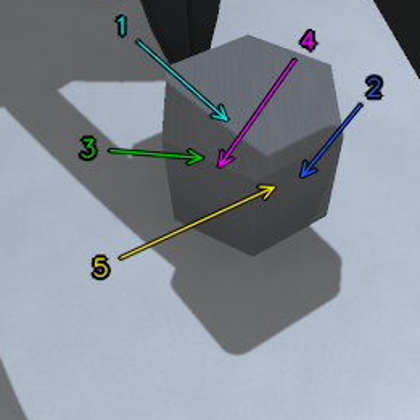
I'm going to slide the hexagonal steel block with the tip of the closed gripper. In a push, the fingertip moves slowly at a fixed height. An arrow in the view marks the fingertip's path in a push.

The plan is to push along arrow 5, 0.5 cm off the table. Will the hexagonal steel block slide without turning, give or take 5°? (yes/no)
no
